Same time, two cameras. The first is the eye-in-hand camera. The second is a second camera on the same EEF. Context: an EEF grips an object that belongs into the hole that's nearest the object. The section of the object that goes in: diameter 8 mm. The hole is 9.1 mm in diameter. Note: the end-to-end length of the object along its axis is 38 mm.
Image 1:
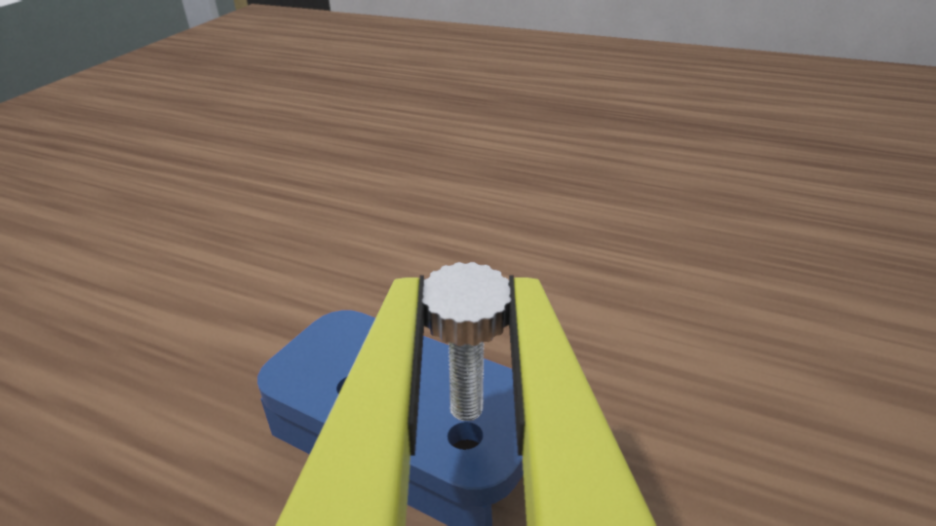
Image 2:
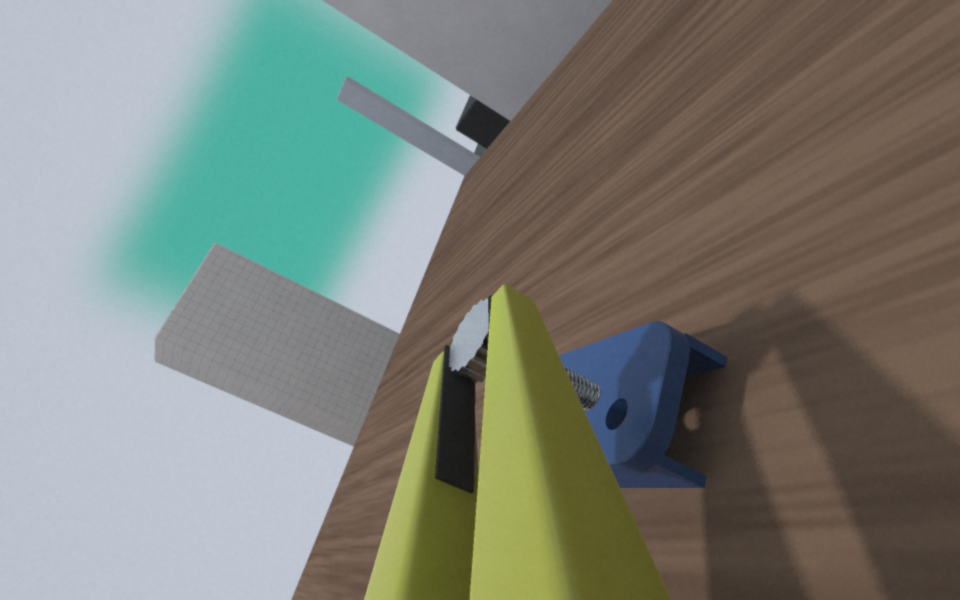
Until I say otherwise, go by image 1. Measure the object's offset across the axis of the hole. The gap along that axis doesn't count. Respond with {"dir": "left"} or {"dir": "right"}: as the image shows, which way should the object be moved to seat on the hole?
{"dir": "left"}
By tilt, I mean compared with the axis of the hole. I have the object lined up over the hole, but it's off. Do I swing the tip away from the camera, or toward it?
Toward the camera.
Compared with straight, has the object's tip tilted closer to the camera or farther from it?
Farther from the camera.
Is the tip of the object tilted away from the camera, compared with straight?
Yes
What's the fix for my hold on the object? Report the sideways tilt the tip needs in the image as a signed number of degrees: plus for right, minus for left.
3°
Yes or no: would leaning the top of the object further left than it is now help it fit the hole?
yes
